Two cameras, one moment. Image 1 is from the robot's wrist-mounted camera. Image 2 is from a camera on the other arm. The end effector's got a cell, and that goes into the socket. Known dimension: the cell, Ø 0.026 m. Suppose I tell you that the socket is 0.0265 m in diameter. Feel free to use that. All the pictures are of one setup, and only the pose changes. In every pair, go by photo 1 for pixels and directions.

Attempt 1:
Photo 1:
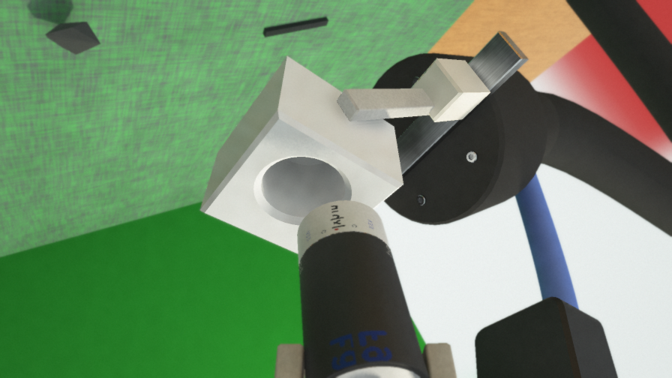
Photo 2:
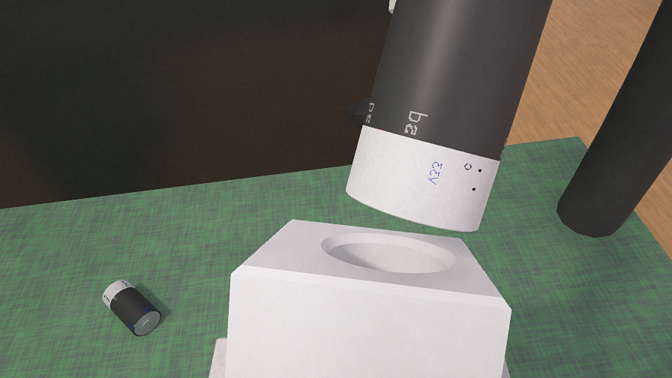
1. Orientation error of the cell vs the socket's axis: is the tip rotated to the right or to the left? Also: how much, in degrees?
6 deg left
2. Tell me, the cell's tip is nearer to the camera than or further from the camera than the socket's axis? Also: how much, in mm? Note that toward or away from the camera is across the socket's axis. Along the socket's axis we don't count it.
4.4 mm further

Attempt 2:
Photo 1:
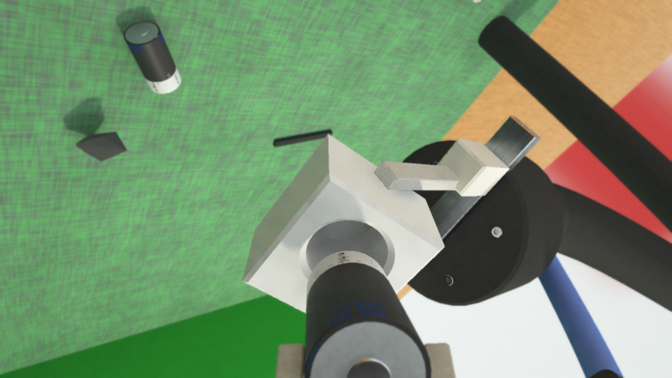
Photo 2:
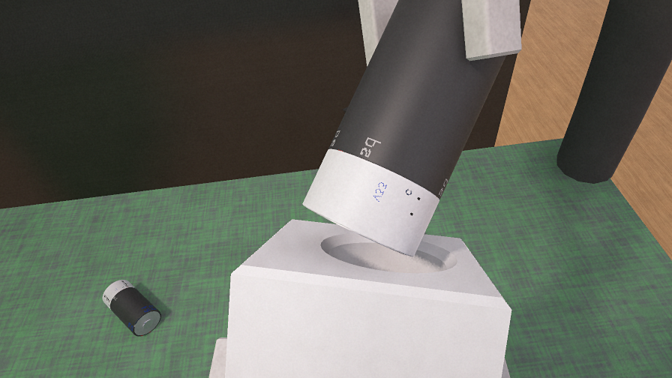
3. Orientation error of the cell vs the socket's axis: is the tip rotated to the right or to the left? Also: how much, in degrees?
3 deg left
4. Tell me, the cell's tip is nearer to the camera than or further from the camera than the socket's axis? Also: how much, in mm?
8.8 mm further

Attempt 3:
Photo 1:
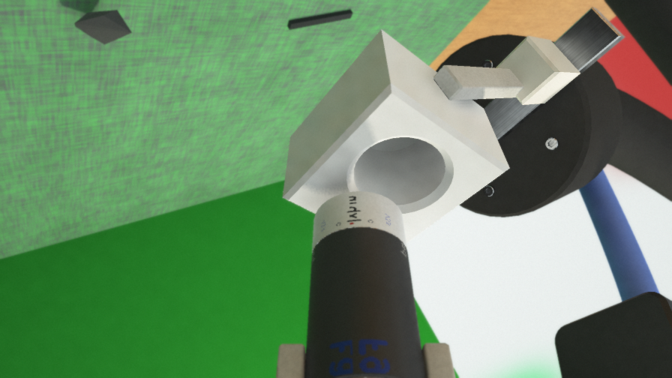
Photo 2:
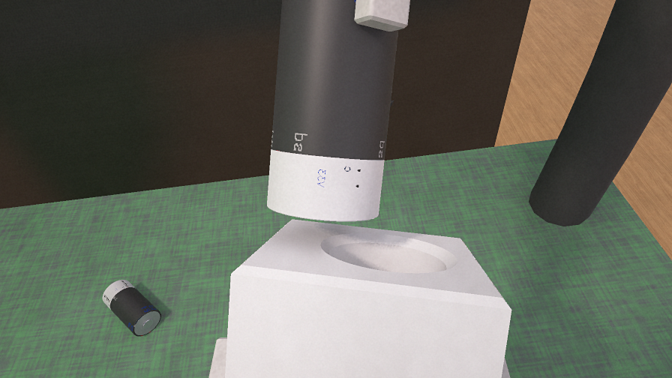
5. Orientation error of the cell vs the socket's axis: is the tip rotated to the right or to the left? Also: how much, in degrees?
0 deg
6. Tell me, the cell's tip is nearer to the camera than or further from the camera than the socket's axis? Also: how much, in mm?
9.4 mm further
